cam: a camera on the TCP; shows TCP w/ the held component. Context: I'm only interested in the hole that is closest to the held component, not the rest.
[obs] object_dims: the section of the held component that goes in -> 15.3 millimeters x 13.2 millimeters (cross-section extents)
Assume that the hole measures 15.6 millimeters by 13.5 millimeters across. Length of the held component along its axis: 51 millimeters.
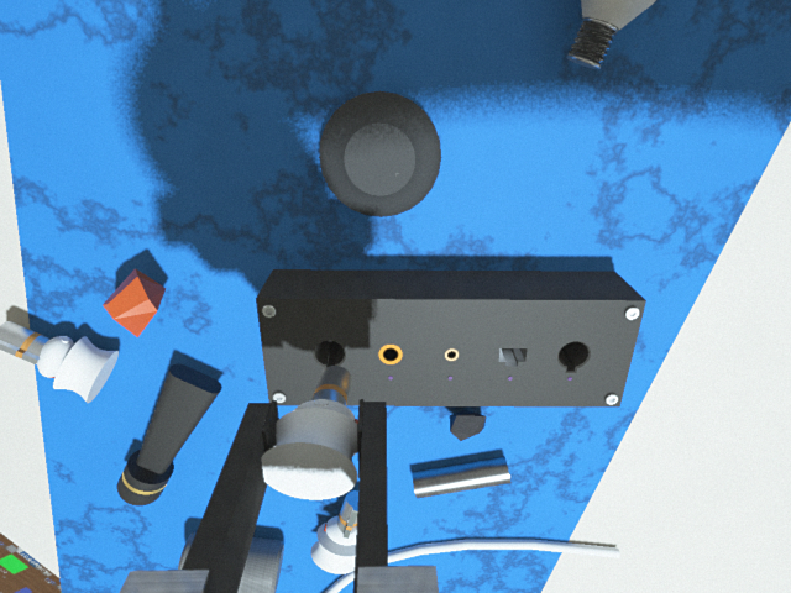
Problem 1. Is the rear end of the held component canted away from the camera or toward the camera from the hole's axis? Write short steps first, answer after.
If it were straight, the held component would be seen about 35° from end-on
It's seen about 37° from end-on
Its rear end leans 37 - 35 = 2° away from the camera, so its tip points toward the camera
Answer: away
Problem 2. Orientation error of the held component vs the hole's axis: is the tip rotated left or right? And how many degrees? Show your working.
Tip at (336, 378)
50 mm back along its center line: (308, 470)
If it were straight, that would be at (319, 469)
The difference has a component of 10.5 px left
At about 3.15 px/mm, that's 10.5 / 3.15 = 3.3 mm
Its rear end leans asin(3.3 / 50) = 4° that way, so its tip points right
Answer: right, 4 degrees
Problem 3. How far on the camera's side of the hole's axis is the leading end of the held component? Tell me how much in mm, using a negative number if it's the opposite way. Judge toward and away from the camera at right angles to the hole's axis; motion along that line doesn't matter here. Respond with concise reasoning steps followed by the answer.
Tip at (336, 378), hole at (329, 354)
Gap along the axis ≈ 21.1 mm
Pushed straight in, it lands at (341, 351)
Its miss has a component of 5.5 px toward the camera
Scale that way ≈ 1.89 px/mm
Offset = 5.5 / 1.89 = 2.9 mm
Answer: 2.9
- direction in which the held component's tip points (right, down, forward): [0.07, -0.44, 0.89]
